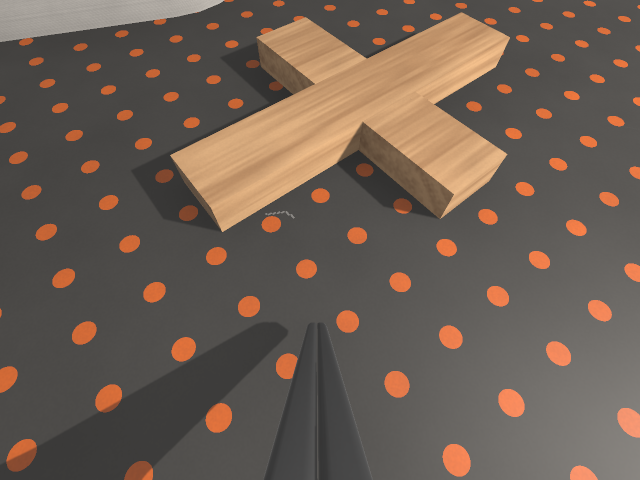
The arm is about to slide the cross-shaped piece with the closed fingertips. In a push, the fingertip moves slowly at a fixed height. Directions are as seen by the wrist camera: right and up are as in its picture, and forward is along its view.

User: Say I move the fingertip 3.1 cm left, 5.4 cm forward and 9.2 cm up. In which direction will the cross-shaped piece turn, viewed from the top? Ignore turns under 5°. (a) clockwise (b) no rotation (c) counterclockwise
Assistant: a
